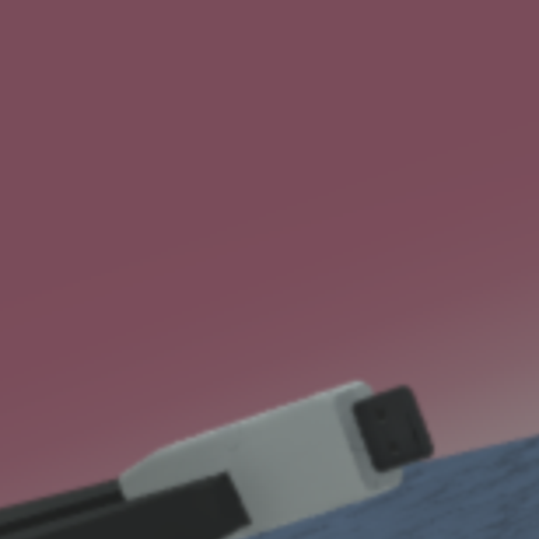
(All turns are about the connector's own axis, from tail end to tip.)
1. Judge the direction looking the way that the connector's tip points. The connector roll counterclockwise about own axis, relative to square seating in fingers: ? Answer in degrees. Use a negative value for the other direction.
4

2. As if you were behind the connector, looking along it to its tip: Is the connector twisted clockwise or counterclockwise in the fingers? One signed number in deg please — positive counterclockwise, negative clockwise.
4
